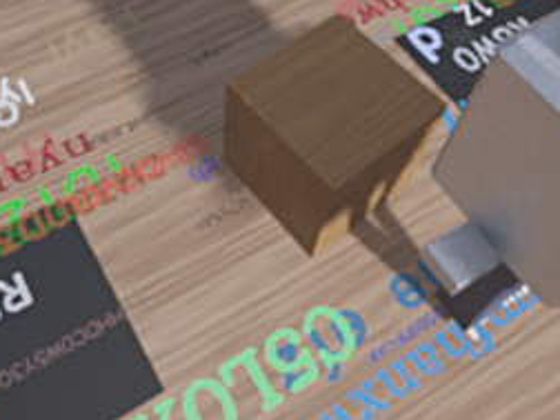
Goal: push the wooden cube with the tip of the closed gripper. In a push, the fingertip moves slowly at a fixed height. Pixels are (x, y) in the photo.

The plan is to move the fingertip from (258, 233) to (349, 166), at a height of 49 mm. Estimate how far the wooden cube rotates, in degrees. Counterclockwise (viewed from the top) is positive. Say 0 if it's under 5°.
19
